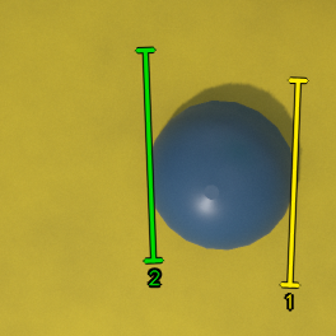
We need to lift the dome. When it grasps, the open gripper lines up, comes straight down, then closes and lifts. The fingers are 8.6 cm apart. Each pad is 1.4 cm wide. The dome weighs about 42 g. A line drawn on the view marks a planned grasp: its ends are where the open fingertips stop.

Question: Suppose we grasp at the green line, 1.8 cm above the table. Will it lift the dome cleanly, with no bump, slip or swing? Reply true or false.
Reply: false
